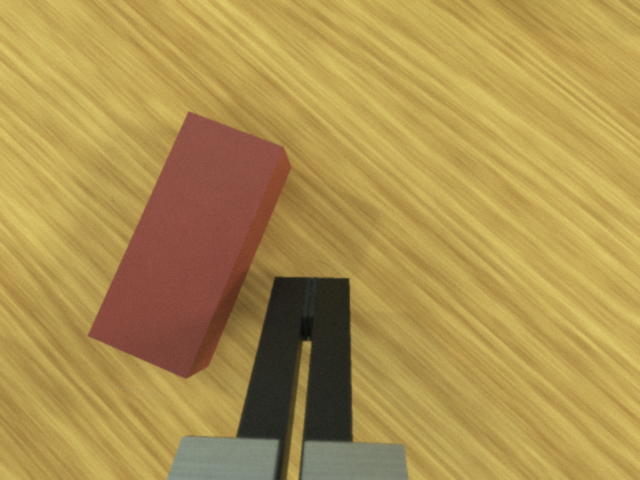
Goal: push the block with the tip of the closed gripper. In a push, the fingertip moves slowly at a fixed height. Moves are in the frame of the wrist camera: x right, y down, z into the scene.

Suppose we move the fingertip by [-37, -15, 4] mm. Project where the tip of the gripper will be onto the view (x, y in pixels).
[215, 247]

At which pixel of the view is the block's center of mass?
[198, 243]

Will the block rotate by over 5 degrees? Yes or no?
No

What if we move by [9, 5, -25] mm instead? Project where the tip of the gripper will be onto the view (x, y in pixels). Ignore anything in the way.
[339, 312]

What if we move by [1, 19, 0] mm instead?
[314, 338]

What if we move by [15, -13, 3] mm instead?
[351, 253]
